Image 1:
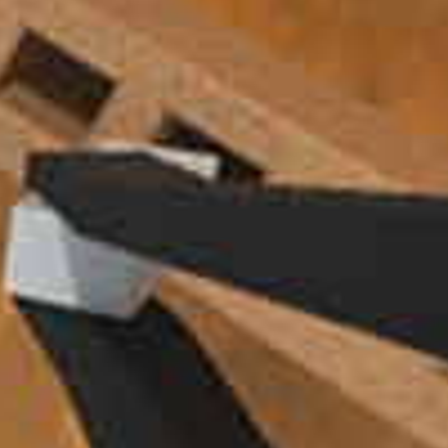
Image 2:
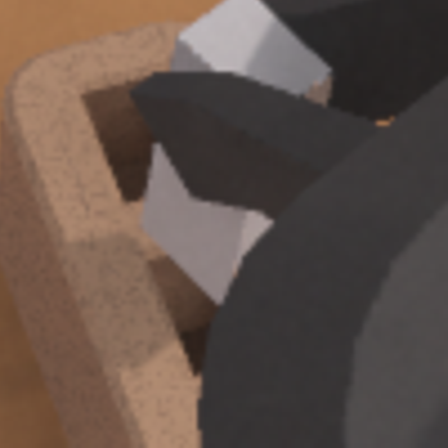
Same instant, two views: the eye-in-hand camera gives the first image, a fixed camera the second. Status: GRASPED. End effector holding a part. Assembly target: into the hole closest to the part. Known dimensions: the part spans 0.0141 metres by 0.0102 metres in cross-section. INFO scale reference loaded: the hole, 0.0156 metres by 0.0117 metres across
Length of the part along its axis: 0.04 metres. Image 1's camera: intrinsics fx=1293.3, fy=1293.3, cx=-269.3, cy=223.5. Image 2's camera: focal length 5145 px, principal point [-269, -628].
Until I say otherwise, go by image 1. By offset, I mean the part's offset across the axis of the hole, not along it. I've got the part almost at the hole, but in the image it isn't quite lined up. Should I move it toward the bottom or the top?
bottom
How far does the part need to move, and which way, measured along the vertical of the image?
0.9 mm toward the bottom
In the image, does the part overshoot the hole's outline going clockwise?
No.
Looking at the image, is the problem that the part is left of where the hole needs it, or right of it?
It's left of it.
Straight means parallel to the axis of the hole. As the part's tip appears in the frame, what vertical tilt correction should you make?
Tip tilted up
